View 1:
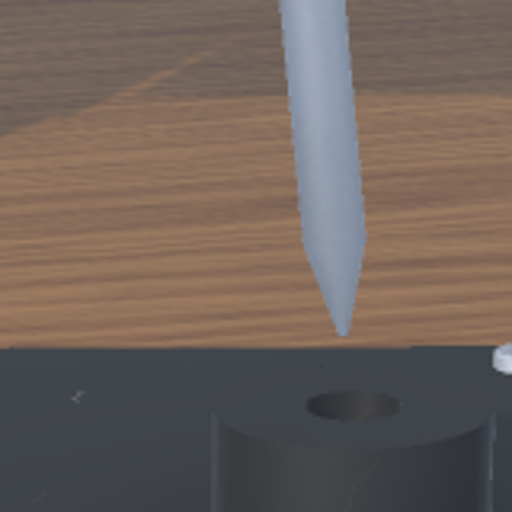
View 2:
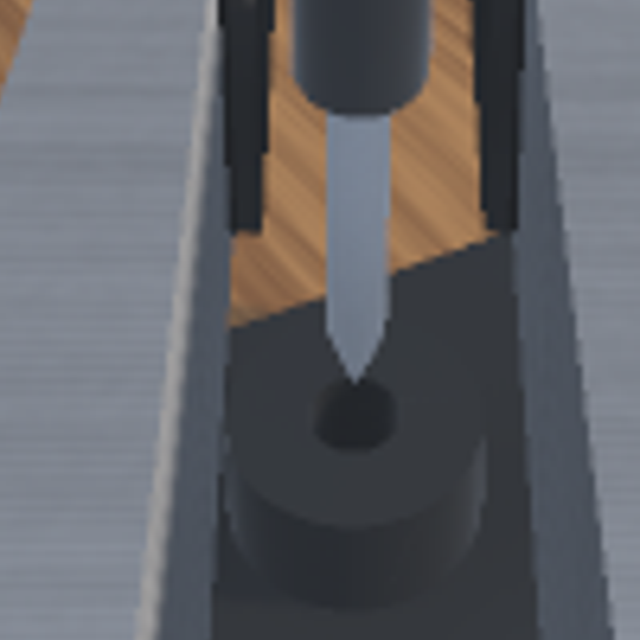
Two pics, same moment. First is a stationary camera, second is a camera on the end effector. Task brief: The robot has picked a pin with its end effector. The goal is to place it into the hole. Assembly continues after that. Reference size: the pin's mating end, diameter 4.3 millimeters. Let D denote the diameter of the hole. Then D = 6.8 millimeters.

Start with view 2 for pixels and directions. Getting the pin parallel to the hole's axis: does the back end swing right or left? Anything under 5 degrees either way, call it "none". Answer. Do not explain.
none

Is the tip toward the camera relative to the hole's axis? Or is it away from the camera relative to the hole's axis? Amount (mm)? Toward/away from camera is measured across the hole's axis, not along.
Toward, 0.8 mm

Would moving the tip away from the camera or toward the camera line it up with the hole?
Away

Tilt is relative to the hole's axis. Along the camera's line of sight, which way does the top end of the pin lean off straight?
Toward the camera
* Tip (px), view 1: [343, 335]
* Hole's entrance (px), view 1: [353, 405]
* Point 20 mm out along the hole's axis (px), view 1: [359, 112]
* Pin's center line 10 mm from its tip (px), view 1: [329, 189]
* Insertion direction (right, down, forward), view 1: [0.03, 0.88, 0.48]
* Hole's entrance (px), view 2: [354, 414]
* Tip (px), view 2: [354, 378]
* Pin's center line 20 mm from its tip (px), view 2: [358, 204]
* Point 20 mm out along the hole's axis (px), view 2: [352, 221]
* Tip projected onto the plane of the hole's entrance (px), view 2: [355, 423]
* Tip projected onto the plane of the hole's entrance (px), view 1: [342, 404]
